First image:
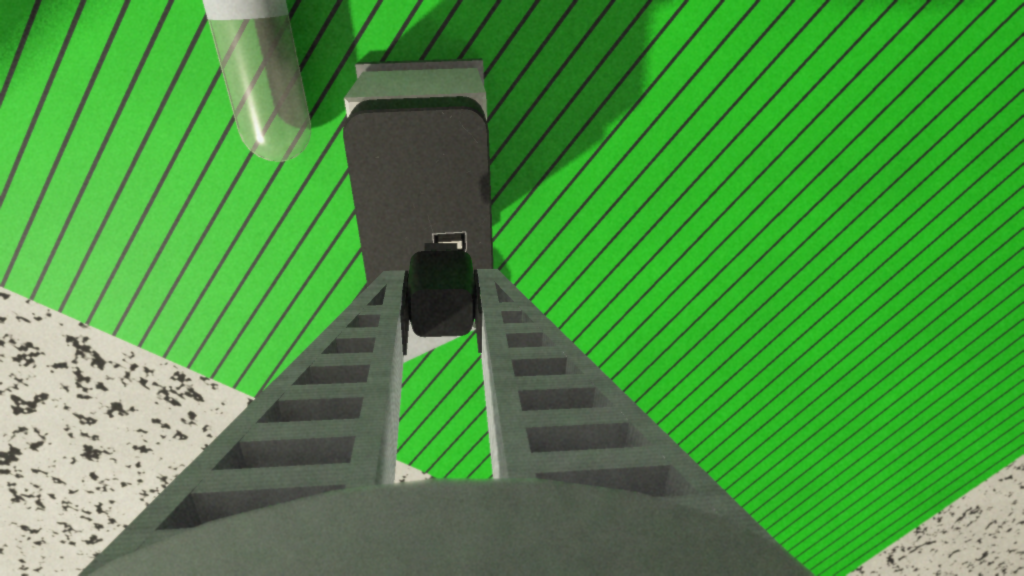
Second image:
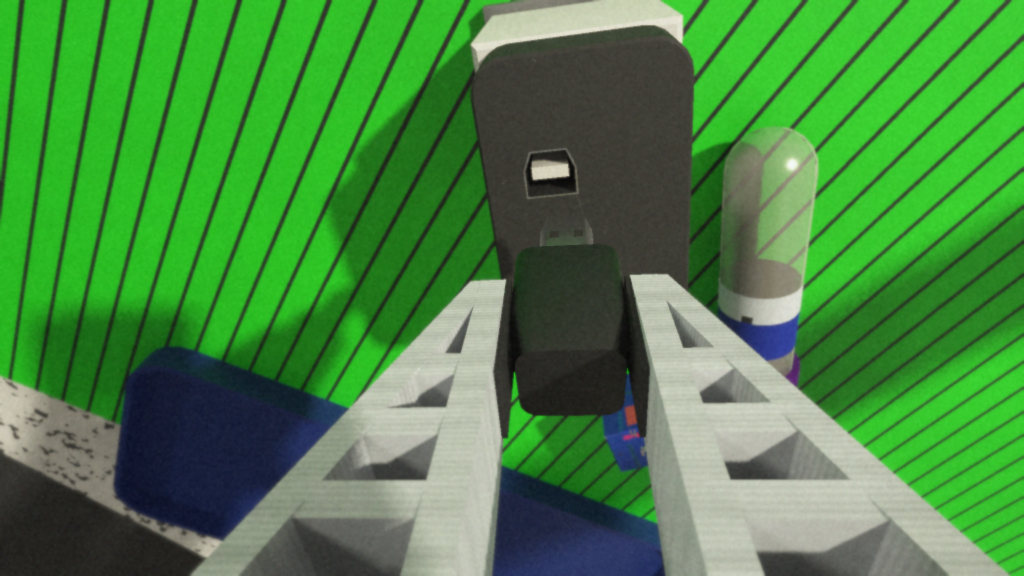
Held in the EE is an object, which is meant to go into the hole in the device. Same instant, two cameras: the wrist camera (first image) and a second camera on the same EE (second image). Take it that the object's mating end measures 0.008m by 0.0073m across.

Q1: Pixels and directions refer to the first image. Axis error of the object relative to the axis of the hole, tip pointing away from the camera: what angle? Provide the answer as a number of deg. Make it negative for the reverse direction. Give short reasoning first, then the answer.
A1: Tip at (441, 256)
30 mm back along its center line: (441, 309)
If it were straight, that would be at (441, 321)
The difference has a component of 11.6 px nearer to the camera
At about 4.14 px/mm, that's 11.6 / 4.14 = 2.8 mm
Its back end leans asin(2.8 / 30) = 5° that way, so its tip points further from the camera
Answer: +5
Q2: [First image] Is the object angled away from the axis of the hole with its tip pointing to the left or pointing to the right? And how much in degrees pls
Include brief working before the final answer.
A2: Tip at (441, 256)
30 mm back along its center line: (441, 309)
If it were straight, that would be at (441, 321)
The difference has a component of 0.5 px to the right
At about 4.92 px/mm, that's 0.5 / 4.92 = 0.1 mm
Its back end leans asin(0.1 / 30) = 0° that way
Answer: 0 degrees
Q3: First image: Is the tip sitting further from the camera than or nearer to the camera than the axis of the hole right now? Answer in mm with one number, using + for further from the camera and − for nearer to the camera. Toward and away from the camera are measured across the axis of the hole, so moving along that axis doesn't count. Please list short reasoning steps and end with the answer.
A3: The first image: tip at (441, 256), hole at (450, 246)
The second image: tip at (566, 234), hole at (550, 173)
Let g be the gap along the axis, d the offset away from the first image's camera, and s the offset to the right in the first image
s ≈ -2.4 mm
In the first image it looks 2.4 mm out along the axis: 0.43 g + 0.9 d + 0.02 s = 2.4
In the second image it looks 9.3 mm out along the axis: 0.35 g - 0.93 d + 0.07 s = 9.3
Solving: g = 15.1 mm, d = -4.5 mm
Answer: -4.5
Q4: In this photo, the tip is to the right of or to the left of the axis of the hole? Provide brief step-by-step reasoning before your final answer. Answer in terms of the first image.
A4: Tip at (441, 256), hole at (450, 246)
Gap along the axis ≈ 15.1 mm
Pushed straight in, it lands at (441, 231)
Its miss has a component of 8.7 px to the left
Scale that way ≈ 3.64 px/mm
Offset = 8.7 / 3.64 = 2.4 mm
Answer: Left
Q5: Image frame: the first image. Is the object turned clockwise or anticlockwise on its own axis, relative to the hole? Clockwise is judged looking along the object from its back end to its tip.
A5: Clockwise
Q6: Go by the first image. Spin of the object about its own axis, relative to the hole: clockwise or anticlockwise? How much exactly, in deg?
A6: 3 degrees clockwise
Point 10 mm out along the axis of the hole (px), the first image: (450, 262)
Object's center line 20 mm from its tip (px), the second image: (568, 316)
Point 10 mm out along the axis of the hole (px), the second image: (549, 195)
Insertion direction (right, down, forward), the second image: [0.06, -0.53, 0.85]
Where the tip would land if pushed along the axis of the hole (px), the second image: (564, 196)
